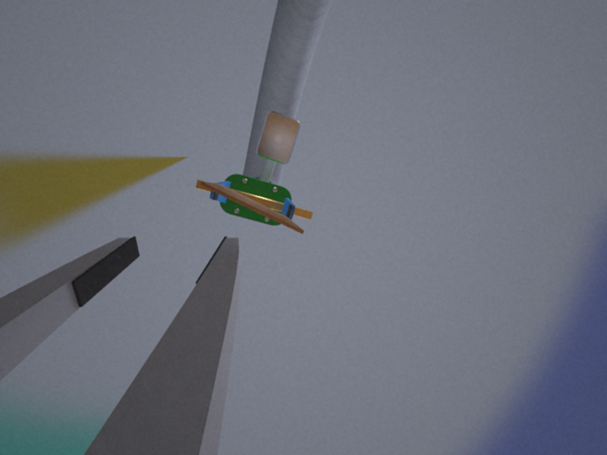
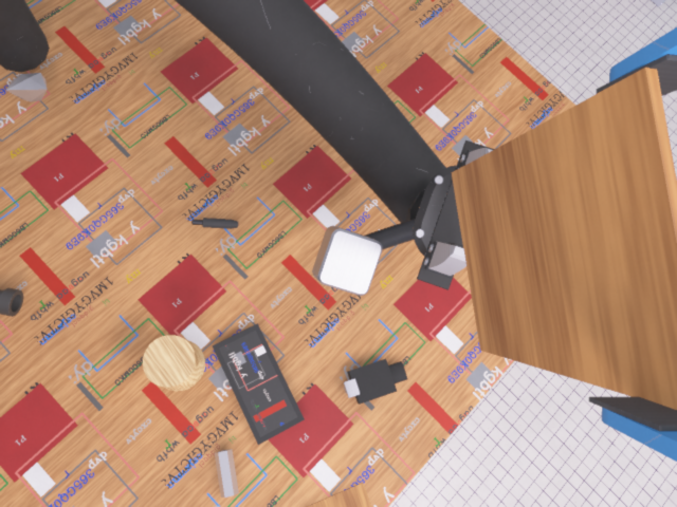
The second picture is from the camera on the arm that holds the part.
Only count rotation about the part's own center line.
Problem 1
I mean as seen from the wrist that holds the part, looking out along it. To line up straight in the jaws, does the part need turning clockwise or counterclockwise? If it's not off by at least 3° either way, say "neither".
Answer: clockwise
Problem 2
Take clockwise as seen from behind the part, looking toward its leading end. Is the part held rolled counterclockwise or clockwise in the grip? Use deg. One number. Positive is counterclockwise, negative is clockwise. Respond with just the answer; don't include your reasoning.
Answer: 10.7
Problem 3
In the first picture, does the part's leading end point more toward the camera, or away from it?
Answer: toward
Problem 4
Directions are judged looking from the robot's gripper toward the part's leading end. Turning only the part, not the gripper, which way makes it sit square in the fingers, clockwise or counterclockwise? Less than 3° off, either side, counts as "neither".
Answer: clockwise
